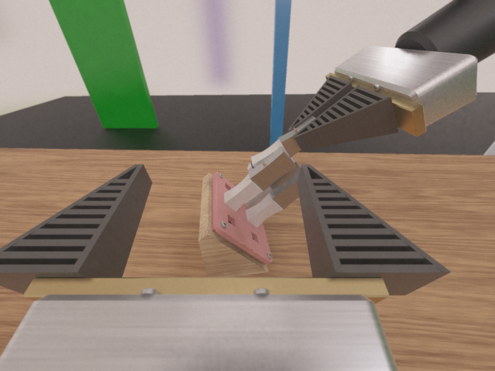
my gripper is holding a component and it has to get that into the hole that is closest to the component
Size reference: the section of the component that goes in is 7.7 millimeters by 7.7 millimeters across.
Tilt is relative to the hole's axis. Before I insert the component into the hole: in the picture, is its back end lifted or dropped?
Dropped
